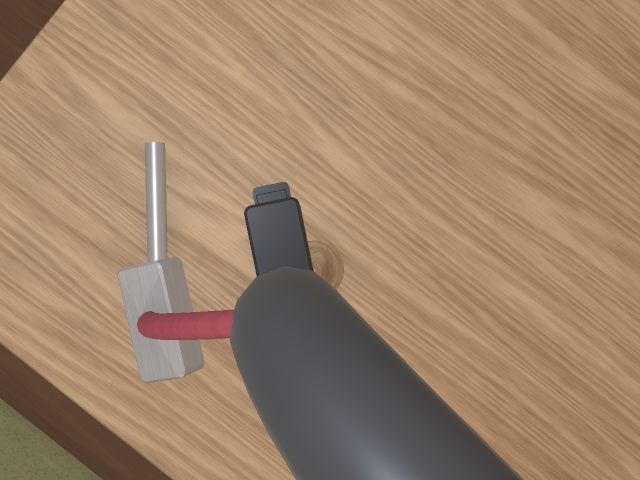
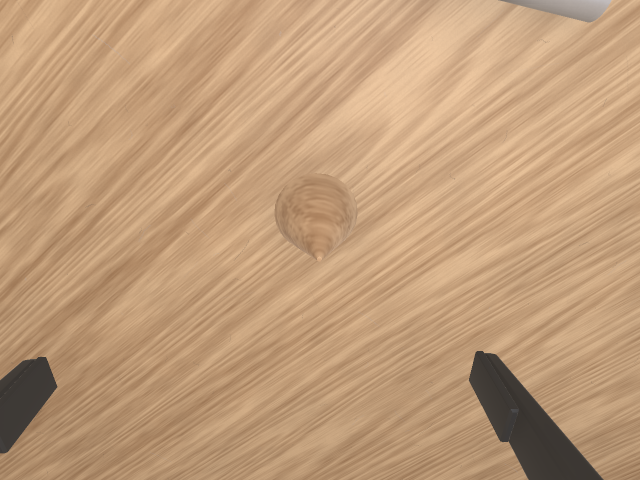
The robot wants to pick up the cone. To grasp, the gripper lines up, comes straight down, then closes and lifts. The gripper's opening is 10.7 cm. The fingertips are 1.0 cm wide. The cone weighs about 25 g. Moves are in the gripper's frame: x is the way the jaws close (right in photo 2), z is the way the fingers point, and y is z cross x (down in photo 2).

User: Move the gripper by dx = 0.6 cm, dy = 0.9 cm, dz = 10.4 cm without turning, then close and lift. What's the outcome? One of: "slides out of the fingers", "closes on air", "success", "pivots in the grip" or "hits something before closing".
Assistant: success

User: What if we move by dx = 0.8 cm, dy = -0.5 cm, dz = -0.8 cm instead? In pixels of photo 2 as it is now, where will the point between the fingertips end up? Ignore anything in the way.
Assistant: (297, 375)

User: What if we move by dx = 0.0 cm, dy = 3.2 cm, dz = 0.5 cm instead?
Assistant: (272, 436)
